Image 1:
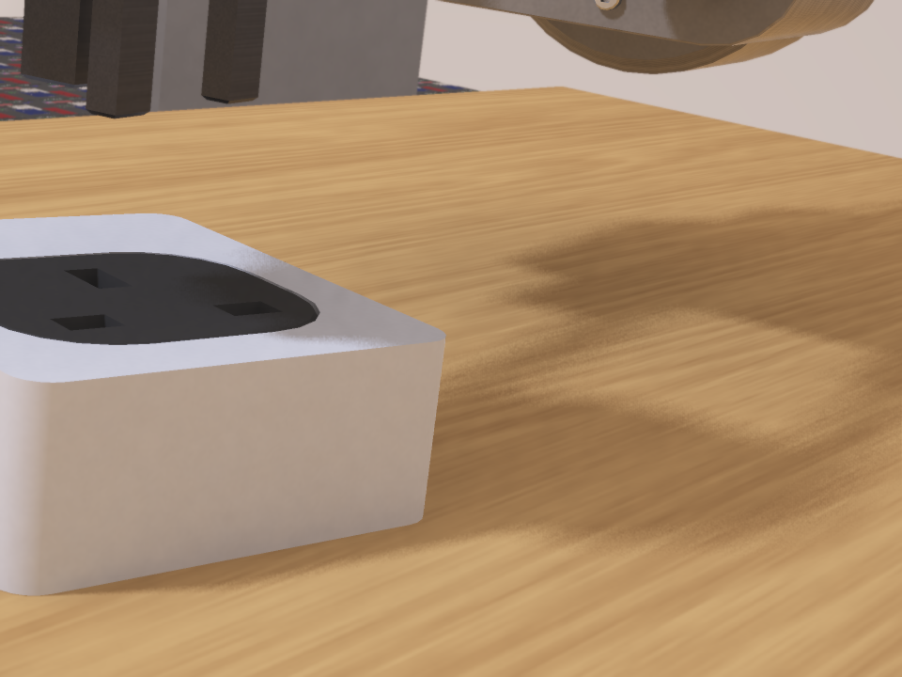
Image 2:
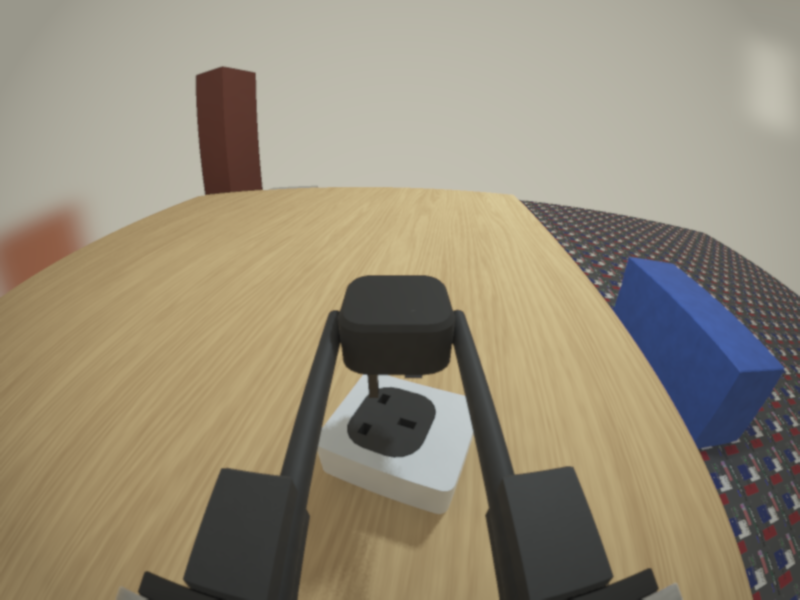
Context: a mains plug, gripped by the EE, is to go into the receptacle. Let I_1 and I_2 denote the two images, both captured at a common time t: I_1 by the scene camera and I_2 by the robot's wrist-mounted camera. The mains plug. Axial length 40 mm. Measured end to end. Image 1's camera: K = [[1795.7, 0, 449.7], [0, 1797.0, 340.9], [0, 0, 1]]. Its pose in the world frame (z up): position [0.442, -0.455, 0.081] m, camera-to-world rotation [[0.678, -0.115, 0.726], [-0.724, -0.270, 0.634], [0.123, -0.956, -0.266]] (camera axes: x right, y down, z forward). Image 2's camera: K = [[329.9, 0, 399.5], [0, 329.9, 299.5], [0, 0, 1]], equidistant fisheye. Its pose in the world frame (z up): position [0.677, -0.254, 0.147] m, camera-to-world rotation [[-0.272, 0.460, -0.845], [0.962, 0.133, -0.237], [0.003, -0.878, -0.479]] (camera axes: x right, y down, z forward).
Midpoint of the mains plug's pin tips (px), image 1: (109, 93)
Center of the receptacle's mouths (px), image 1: (129, 294)
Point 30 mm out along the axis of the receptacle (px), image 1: (148, 47)
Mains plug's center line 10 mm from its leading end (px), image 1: (115, 6)
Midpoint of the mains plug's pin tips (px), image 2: (396, 376)
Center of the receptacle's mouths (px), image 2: (392, 419)
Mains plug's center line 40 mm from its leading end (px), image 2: (396, 297)
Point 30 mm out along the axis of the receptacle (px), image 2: (391, 373)
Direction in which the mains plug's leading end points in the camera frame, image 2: [0.00, 0.88, 0.48]
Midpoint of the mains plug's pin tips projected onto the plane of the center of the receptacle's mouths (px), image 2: (396, 412)
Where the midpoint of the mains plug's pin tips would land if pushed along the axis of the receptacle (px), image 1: (94, 295)
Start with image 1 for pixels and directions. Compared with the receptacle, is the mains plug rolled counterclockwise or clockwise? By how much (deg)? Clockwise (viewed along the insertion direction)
Counterclockwise, 23°
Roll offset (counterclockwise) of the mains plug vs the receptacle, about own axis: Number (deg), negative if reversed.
23
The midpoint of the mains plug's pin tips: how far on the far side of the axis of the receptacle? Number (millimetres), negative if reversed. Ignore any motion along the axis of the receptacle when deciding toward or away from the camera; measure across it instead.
-2
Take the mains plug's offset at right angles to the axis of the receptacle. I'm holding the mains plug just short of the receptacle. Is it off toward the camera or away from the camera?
It's off toward the camera.
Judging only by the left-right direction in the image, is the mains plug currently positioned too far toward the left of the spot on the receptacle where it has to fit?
Yes
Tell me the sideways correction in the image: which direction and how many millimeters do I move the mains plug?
Right, 4 mm
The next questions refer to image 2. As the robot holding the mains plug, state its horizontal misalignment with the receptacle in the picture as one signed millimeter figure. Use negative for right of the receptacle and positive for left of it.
-2 mm
